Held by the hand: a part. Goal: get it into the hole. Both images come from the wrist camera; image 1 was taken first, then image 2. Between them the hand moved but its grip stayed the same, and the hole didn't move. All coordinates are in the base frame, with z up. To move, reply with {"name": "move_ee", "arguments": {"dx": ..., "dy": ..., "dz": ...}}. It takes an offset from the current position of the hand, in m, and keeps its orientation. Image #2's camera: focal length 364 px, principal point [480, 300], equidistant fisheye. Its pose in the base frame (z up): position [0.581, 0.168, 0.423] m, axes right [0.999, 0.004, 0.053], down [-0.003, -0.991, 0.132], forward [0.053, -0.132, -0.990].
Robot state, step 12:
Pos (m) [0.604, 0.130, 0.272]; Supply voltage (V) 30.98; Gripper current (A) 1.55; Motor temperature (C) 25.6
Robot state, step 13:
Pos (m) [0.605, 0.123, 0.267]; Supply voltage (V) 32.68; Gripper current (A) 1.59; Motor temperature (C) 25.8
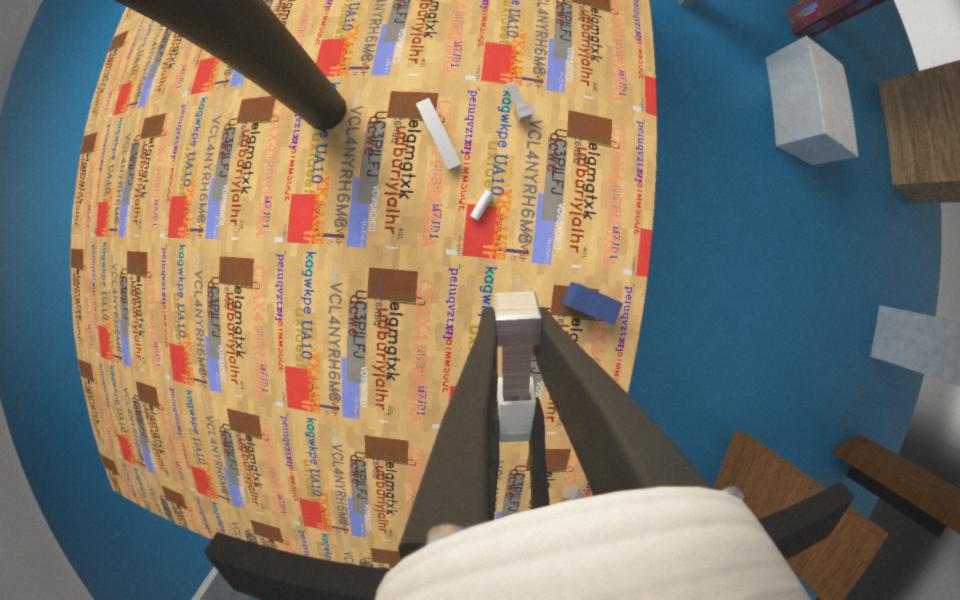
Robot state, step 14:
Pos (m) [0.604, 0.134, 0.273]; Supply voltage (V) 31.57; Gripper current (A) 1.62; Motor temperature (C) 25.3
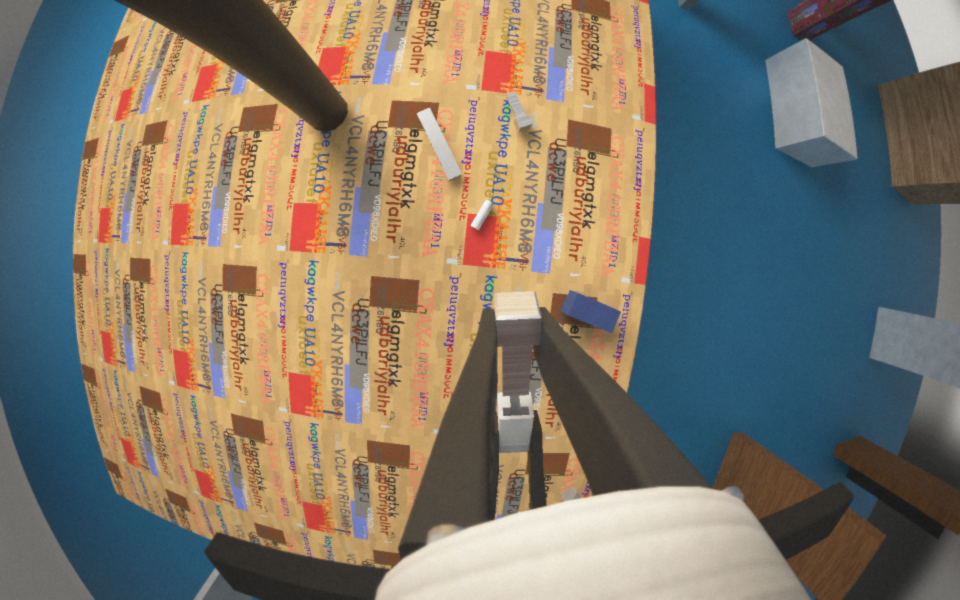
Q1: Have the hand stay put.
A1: {"name": "move_ee", "arguments": {"dx": 0.000, "dy": 0.000, "dz": 0.000}}
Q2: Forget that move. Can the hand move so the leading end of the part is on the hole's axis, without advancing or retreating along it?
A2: {"name": "move_ee", "arguments": {"dx": 0.001, "dy": 0.001, "dz": -0.003}}
